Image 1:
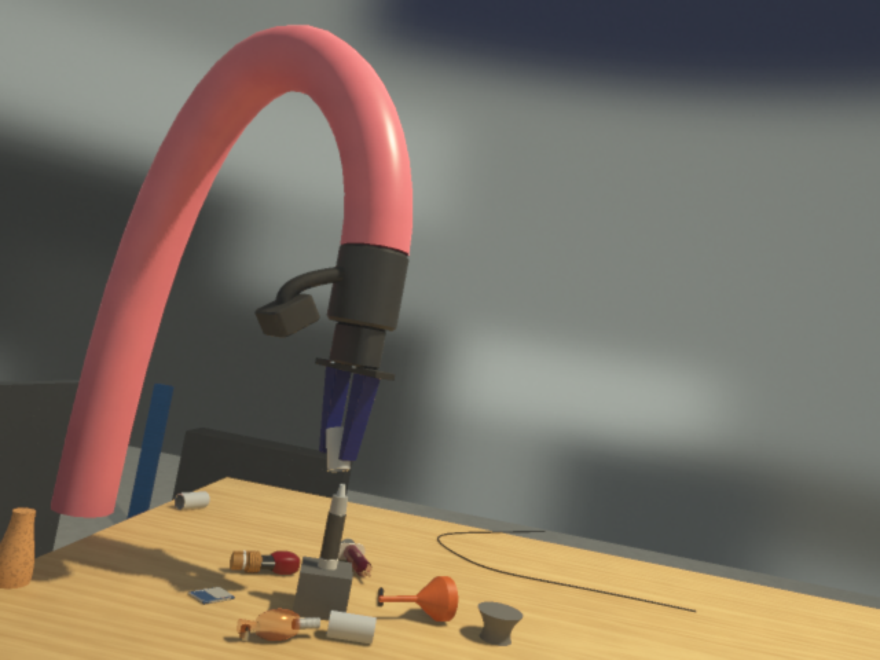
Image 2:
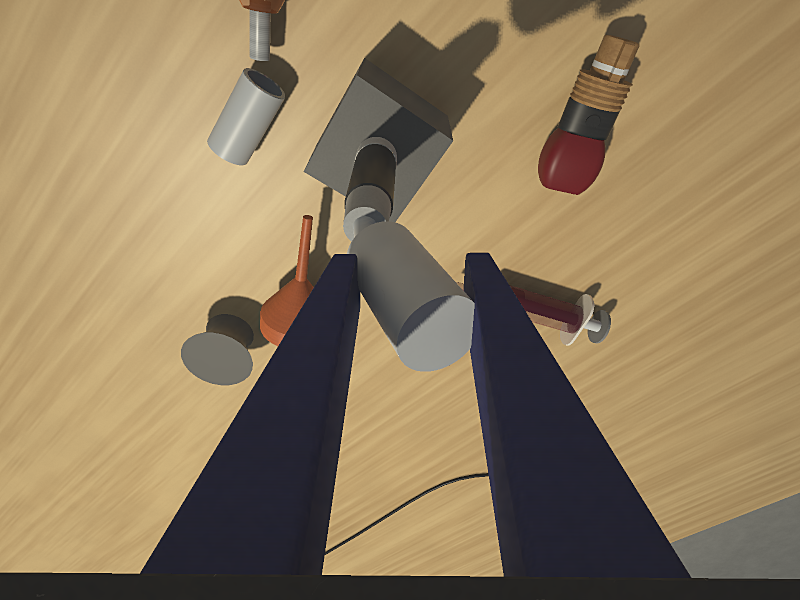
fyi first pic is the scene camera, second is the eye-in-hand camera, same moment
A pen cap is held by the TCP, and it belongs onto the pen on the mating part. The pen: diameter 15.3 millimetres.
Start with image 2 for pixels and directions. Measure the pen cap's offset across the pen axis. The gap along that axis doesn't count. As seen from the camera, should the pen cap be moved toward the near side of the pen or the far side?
far
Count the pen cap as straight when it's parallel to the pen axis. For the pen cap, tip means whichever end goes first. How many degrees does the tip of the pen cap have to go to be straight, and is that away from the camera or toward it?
4°, toward the camera
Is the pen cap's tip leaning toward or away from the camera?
It's leaning away from the camera.
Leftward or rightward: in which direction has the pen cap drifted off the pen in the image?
Rightward
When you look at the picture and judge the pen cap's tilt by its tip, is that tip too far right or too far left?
The tip is too far left.
